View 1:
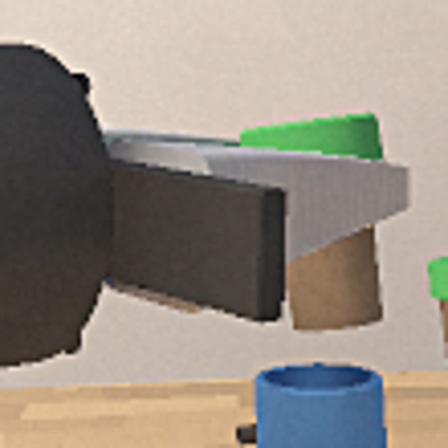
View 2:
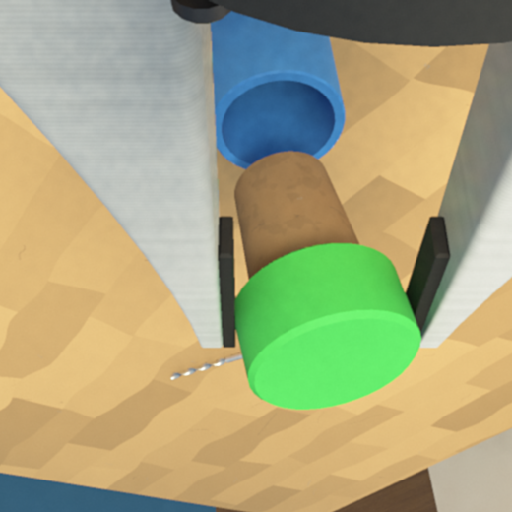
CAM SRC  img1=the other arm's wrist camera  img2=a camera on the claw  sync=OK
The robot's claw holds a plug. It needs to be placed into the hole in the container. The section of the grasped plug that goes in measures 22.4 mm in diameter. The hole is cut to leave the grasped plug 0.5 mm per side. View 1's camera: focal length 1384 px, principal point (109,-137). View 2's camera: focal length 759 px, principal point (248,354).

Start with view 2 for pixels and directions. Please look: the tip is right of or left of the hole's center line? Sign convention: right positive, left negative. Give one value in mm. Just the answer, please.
-1.2
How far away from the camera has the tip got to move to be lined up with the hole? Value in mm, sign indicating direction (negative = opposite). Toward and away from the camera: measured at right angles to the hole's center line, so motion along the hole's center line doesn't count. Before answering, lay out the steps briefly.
View 2: tip at (280,187), hole at (278,126)
View 1: tip at (338,323), hole at (317,376)
Let g be the gap along the axis, d the offset away from view 2's camera, and s the offset to the right in view 2
s ≈ -1.2 mm
In view 2 it looks 12.0 mm out along the axis: 0.69 g + 0.73 d = 12.0
In view 1 it looks 10.9 mm out along the axis: 0.98 g + 0.17 d + 0.12 s = 10.9
Solving: g = 10.1 mm, d = 6.9 mm
=> -6.9
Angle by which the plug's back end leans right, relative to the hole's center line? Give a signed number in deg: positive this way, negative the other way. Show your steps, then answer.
Tip at (280,187)
30 mm back along its center line: (316,303)
If it were straight, that would be at (298,308)
The difference has a component of 19.0 px right
At about 5.4 px/mm, that's 19.0 / 5.4 = 3.5 mm
Its back end leans asin(3.5 / 30) = 7° that way, so its tip points left
=> 7
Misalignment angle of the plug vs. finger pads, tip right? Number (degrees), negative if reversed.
-11
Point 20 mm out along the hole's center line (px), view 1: (312,280)
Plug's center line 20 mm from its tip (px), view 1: (323,230)
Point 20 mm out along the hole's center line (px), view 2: (289,201)
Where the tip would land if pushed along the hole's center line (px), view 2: (275,152)
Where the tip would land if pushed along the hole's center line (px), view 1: (341,371)
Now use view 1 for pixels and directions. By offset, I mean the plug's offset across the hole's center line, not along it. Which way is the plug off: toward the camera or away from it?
Away from the camera, 5.0 mm.
